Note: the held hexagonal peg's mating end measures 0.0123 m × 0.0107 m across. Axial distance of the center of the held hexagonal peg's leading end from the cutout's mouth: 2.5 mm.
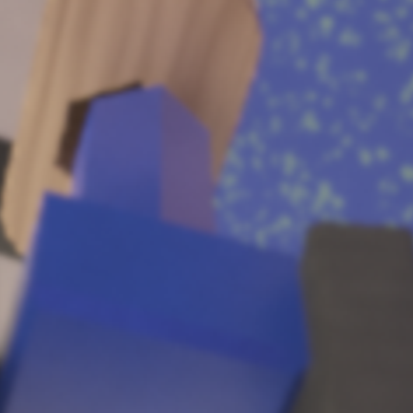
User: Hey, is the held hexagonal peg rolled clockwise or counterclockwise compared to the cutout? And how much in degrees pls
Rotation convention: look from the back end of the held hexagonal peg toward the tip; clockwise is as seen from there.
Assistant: Clockwise, 2°
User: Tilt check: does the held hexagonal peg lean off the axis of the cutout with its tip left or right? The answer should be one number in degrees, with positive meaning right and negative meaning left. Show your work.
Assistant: Tip at (141,144)
30 mm back along its center line: (133,323)
If it were straight, that would be at (133,323)
The difference has a component of 0.0 px right
At about 14.4 px/mm, that's 0.0 / 14.4 = 0.0 mm
Its back end leans asin(0.0 / 30) = 0° that way
So: 0
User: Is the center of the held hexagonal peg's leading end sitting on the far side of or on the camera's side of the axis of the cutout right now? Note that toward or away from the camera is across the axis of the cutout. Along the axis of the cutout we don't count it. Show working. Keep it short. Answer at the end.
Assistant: Tip at (141,144), cutout at (121,146)
Gap along the axis ≈ 2.5 mm
Pushed straight in, it lands at (141,133)
Its miss has a component of 13.6 px towards the camera
Scale that way ≈ 9.92 px/mm
Offset = 13.6 / 9.92 = 1.4 mm
So: Camera's side
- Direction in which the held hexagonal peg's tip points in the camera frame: [0.14, -0.55, 0.83]
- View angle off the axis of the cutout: 25°
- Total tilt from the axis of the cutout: 0°
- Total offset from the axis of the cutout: 2.3 mm
